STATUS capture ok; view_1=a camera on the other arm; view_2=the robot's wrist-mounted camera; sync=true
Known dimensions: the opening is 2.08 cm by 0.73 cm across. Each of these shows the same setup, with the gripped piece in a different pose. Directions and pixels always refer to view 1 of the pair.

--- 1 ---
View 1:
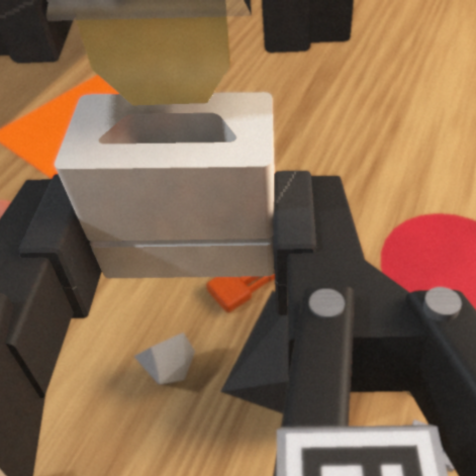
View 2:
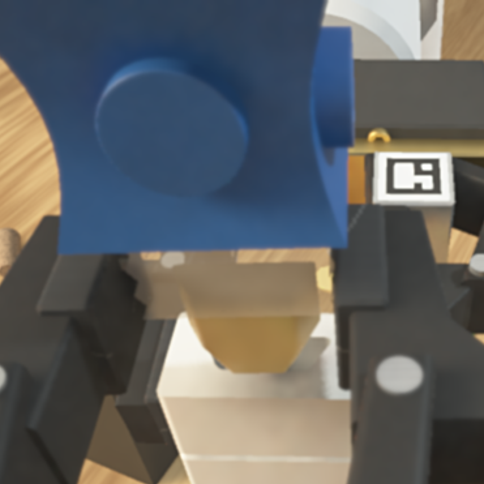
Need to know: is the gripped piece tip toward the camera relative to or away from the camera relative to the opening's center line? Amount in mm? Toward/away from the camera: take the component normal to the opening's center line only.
4 mm away
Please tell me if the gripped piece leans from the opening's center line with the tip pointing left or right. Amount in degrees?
1 degree left
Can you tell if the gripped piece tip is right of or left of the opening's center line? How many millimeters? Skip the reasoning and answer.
1 mm right

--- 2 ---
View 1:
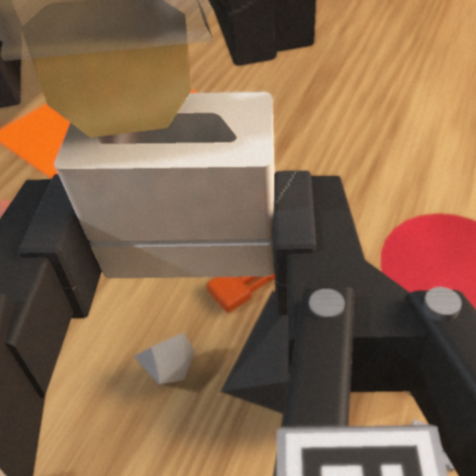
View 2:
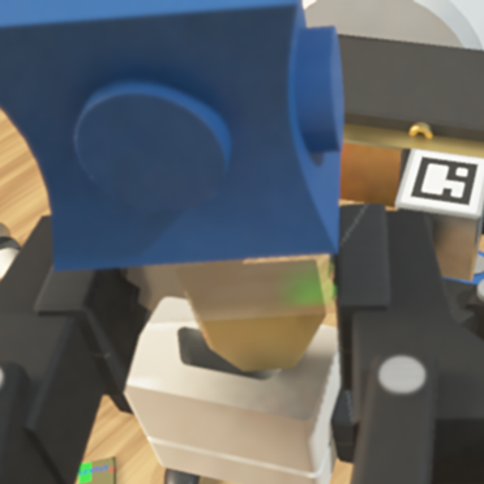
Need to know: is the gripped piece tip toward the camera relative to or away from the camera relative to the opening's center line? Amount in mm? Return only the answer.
2 mm away
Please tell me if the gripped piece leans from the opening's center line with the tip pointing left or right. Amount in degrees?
3 degrees left
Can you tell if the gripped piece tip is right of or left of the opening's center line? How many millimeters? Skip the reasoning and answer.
6 mm left

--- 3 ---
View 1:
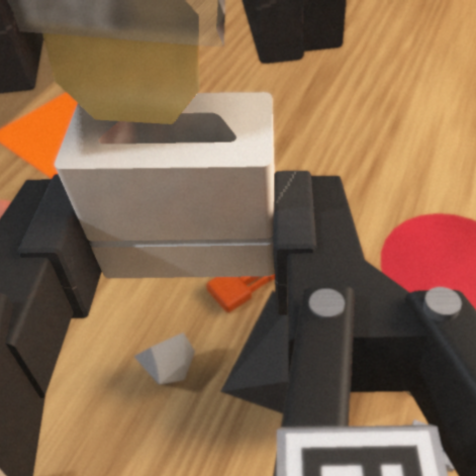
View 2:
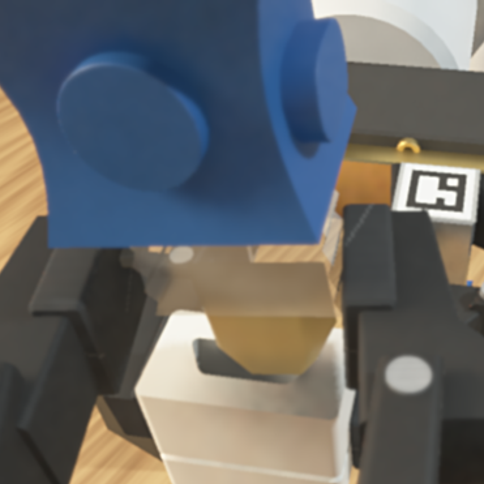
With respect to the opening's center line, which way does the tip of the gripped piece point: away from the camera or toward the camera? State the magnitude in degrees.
2 degrees away
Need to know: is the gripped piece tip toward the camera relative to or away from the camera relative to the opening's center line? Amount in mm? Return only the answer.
3 mm away
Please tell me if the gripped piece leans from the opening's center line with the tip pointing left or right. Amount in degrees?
6 degrees left
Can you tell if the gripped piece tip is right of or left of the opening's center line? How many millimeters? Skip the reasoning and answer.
5 mm left

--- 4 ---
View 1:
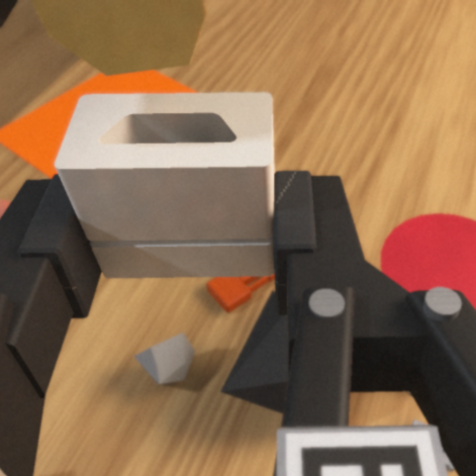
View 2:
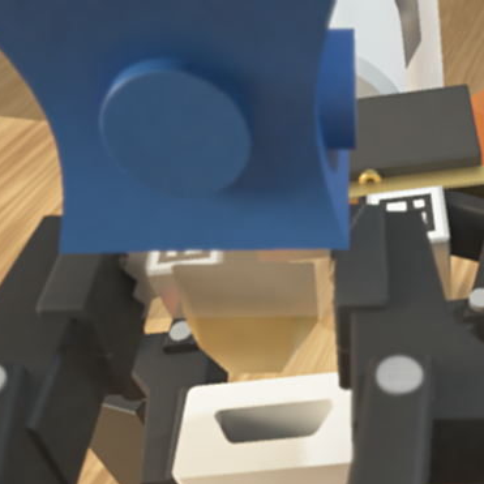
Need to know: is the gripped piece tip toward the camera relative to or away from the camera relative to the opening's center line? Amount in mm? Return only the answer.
2 mm toward
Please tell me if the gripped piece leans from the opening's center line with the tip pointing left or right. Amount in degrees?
7 degrees right
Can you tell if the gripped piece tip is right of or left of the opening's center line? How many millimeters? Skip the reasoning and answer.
1 mm left

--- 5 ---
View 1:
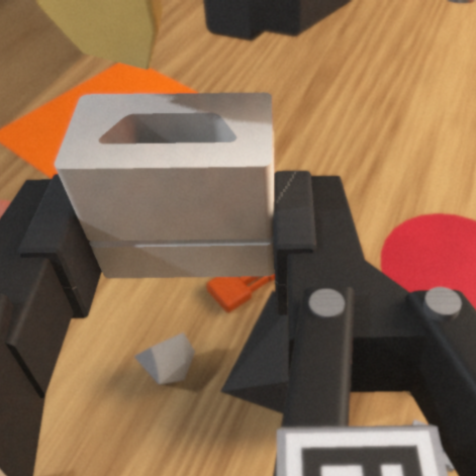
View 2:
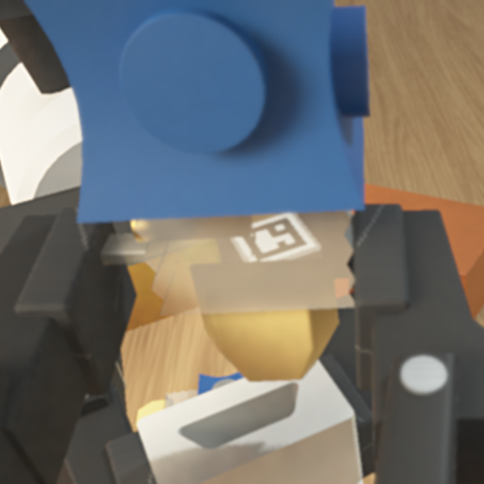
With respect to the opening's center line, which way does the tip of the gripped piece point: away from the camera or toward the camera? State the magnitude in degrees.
1 degree toward
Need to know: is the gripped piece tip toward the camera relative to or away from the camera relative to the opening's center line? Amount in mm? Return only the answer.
5 mm away
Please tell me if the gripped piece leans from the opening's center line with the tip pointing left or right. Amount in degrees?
1 degree right
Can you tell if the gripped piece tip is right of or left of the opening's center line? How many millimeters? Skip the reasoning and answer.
4 mm left

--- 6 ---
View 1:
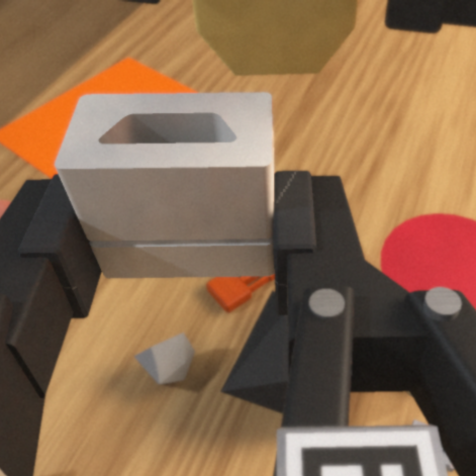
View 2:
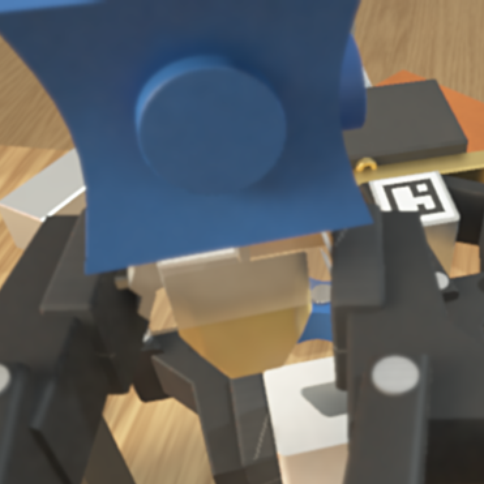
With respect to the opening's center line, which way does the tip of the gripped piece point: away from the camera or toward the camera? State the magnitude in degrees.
0 degrees
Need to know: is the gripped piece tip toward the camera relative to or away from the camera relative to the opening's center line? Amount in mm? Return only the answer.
3 mm toward
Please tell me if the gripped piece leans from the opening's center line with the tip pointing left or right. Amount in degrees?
0 degrees
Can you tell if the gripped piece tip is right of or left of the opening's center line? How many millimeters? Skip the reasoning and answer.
16 mm right
